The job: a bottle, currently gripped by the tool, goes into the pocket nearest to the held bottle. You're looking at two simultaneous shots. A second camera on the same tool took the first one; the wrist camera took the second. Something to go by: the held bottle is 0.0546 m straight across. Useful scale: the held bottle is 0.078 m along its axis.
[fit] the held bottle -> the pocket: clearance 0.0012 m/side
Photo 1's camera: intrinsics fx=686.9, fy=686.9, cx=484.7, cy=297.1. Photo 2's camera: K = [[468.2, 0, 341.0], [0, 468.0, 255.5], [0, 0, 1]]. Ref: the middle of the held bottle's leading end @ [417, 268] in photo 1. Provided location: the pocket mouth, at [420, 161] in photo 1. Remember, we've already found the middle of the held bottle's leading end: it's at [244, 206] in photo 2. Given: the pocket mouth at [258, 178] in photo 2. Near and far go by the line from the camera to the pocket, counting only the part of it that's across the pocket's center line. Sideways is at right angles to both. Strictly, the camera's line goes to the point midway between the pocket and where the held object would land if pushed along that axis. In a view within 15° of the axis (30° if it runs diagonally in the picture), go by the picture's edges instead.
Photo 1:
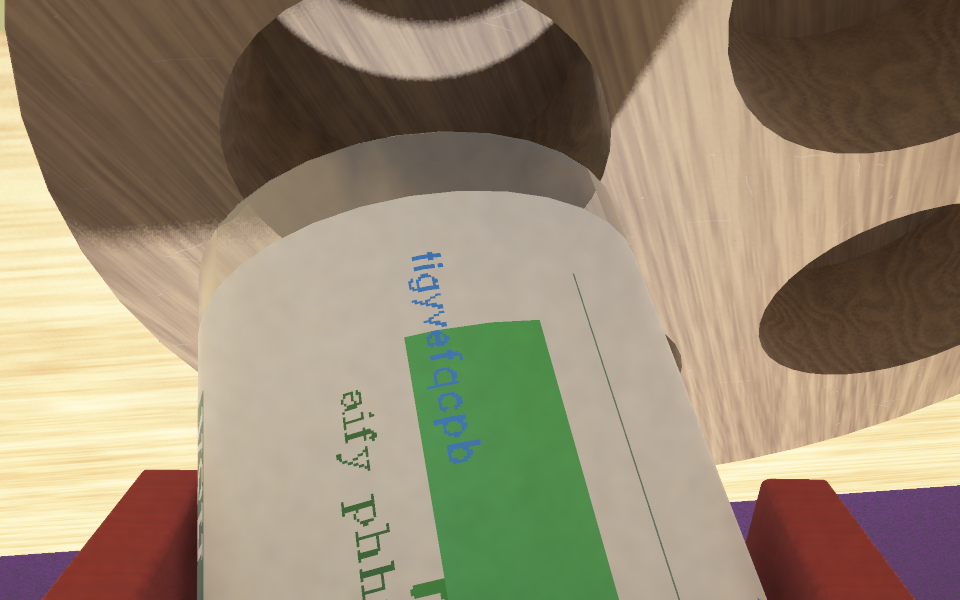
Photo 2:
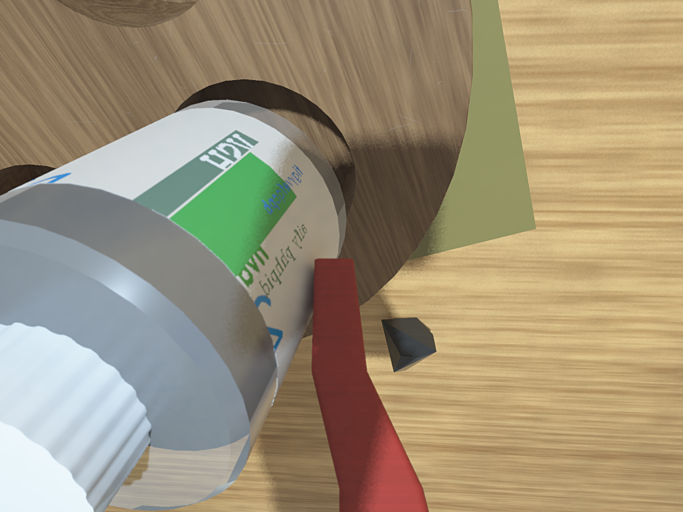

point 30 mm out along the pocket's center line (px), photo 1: [422, 324]
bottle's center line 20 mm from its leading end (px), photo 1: [443, 404]
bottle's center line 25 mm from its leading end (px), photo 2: [198, 255]
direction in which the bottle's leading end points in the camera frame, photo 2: [0.22, -0.50, 0.84]
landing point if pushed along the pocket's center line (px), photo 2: [260, 171]
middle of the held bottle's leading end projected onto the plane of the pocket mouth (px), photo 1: [417, 172]
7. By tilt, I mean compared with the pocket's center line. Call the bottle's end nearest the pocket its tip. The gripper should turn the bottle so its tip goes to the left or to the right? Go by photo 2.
So the tip goes to the left.
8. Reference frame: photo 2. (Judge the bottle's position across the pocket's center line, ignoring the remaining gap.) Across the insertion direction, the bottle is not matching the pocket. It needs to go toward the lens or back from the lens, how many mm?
Back from the lens, 2.2 mm.
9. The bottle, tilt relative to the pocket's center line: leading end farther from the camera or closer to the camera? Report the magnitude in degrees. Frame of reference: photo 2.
3° farther
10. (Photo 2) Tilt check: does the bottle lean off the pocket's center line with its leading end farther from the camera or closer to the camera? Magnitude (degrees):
3° farther
